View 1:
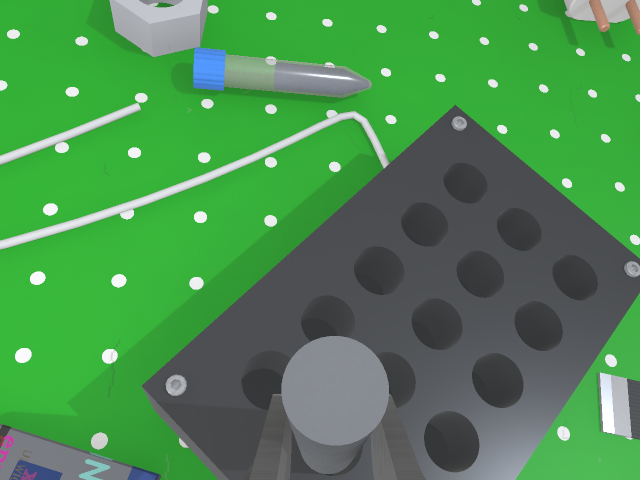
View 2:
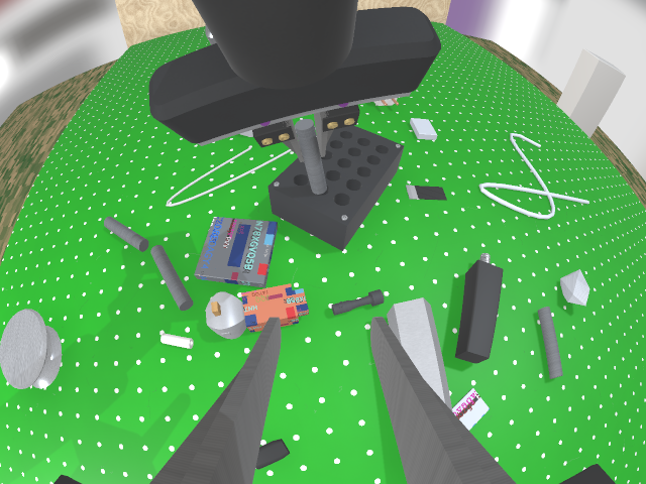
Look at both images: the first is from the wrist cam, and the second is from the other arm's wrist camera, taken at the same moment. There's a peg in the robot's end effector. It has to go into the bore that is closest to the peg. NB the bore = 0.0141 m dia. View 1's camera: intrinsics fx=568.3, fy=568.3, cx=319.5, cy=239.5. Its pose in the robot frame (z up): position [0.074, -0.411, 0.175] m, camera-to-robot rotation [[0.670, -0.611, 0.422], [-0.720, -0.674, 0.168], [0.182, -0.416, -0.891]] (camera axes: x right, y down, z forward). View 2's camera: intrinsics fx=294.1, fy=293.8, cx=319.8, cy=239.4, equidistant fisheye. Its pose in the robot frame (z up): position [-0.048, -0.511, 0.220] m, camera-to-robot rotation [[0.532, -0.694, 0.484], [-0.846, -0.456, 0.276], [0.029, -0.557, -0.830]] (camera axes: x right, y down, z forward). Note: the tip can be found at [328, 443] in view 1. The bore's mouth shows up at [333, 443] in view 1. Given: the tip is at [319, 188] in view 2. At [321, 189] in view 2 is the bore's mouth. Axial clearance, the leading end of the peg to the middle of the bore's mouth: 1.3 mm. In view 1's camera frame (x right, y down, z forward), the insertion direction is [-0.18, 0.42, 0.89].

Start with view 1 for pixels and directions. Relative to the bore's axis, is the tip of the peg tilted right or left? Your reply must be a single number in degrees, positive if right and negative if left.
10
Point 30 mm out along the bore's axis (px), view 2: [322, 162]
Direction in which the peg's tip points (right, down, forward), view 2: [0.15, 0.52, 0.84]
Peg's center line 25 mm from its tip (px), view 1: [329, 430]
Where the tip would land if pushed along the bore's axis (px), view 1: [326, 443]
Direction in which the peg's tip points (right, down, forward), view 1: [0.00, 0.42, 0.91]
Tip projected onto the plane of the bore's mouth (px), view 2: [319, 189]
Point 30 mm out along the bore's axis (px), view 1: [366, 427]
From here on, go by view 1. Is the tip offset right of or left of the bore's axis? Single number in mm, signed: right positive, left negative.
-1.6
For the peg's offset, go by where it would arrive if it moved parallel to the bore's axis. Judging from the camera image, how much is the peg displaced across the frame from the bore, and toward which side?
1.6 mm toward the left
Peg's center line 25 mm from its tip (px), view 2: [314, 167]
